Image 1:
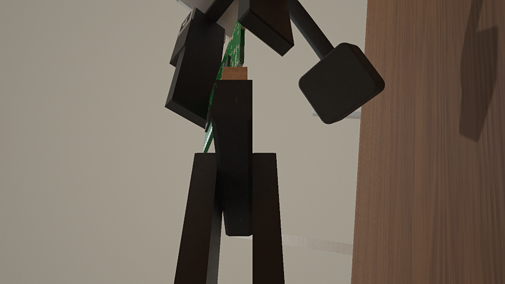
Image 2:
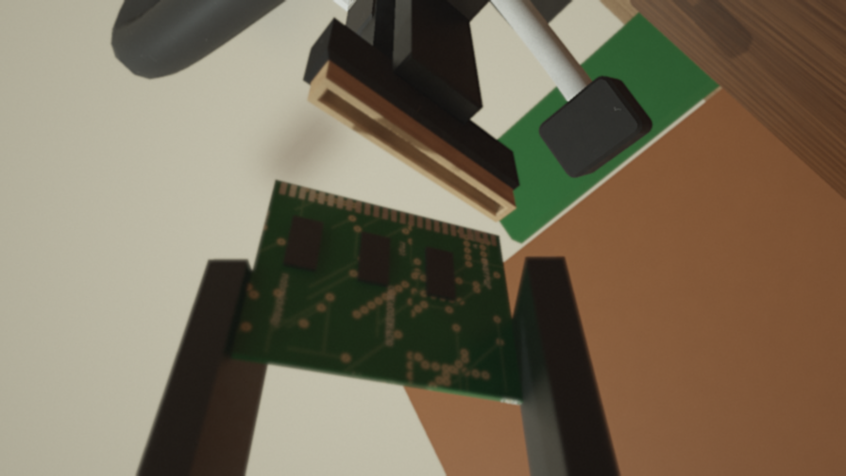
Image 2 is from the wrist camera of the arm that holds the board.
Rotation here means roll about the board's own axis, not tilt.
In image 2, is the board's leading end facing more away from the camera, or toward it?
away

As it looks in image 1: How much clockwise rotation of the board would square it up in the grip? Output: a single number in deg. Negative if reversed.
20
